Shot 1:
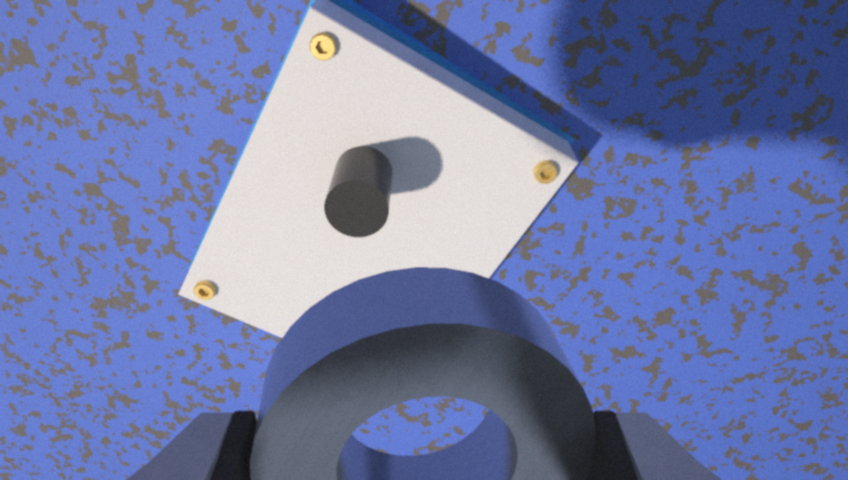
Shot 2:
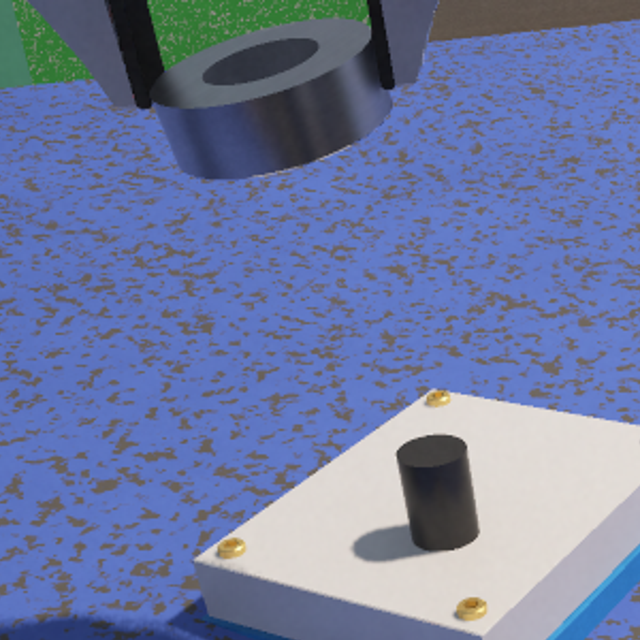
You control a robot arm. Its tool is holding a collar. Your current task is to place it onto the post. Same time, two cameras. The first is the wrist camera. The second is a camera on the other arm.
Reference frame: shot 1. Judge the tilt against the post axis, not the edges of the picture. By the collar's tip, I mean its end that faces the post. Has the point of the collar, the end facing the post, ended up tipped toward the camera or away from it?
Away from it

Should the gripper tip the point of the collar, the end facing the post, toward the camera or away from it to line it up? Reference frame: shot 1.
Toward the camera

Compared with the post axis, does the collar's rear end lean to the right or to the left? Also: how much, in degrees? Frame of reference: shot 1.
right, 6°

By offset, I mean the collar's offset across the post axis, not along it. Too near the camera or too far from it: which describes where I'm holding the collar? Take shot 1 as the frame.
Too near the camera.

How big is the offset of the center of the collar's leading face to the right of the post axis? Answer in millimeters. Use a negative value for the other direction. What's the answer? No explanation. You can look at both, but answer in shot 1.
11.8

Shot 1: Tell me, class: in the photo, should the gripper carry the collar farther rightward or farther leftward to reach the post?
It should carry it farther leftward.
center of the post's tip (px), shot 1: (356, 209)
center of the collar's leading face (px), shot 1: (416, 397)
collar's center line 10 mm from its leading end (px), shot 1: (427, 464)
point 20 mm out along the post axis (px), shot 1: (345, 264)
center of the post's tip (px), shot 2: (431, 450)
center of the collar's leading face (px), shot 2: (285, 132)
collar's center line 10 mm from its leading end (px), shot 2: (261, 64)
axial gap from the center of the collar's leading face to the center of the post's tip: 58.3 mm
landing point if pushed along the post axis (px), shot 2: (357, 474)
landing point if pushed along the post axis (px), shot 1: (419, 177)

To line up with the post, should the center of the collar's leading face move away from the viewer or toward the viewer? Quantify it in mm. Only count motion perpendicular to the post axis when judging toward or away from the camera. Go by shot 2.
away, 4.8 mm
